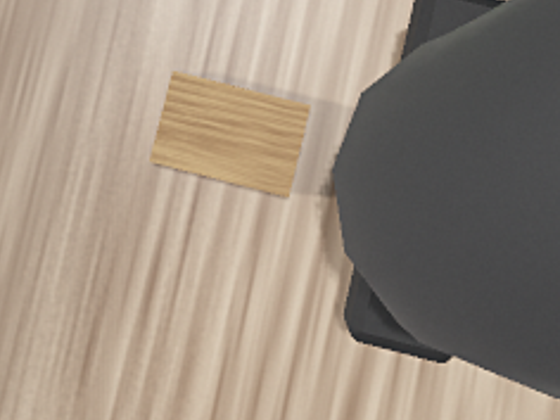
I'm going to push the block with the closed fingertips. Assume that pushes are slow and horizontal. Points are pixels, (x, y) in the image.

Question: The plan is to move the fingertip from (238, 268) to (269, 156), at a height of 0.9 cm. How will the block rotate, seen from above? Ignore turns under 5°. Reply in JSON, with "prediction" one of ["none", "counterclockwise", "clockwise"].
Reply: {"prediction": "counterclockwise"}
